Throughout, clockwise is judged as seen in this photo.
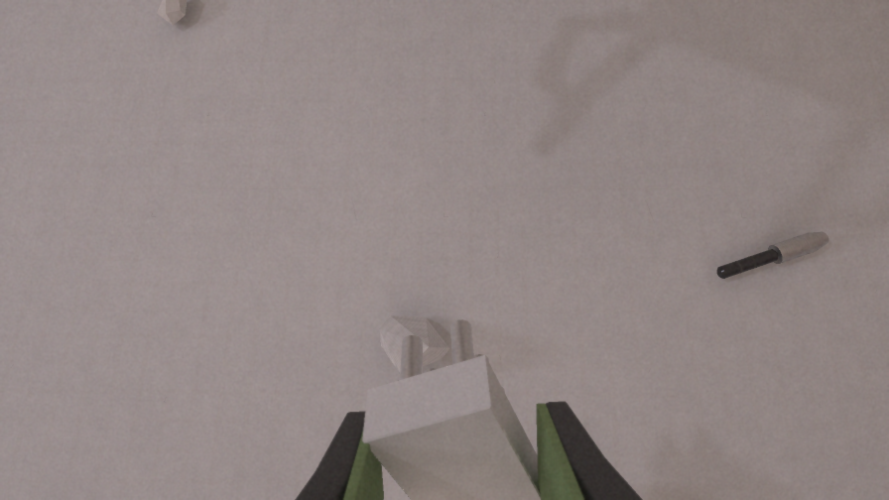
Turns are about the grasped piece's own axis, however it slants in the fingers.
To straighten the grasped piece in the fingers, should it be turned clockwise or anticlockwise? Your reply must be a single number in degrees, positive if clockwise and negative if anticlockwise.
19
